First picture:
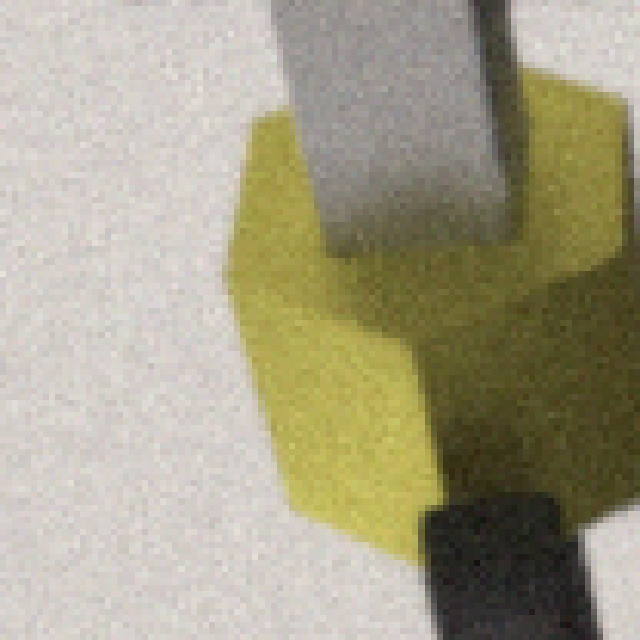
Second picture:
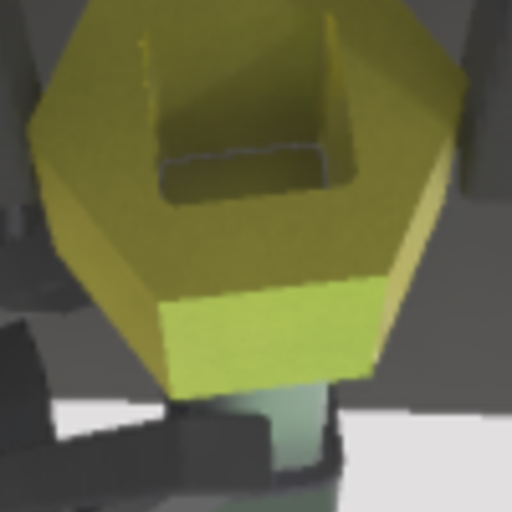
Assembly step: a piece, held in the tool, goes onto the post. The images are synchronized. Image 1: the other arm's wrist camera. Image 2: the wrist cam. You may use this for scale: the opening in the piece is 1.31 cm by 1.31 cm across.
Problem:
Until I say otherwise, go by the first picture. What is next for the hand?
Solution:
It's lined up and straight, so slide it straight on.
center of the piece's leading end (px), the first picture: (429, 182)
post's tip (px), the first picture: (428, 181)
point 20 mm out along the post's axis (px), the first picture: (468, 383)
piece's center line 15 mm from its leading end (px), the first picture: (459, 337)
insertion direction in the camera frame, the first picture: [-0.16, -0.70, -0.70]
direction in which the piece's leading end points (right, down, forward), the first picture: [-0.16, -0.70, -0.70]
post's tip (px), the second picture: (249, 229)
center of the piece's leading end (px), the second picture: (249, 228)
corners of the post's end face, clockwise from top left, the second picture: (159, 163), (319, 144), (342, 296), (178, 316)
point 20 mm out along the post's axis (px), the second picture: (248, 130)
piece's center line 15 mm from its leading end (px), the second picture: (249, 156)
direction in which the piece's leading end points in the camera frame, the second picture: [0.01, 0.26, 0.97]
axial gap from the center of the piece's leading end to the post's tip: 0.2 mm
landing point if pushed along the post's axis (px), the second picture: (249, 229)
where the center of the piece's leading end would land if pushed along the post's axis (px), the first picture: (428, 181)
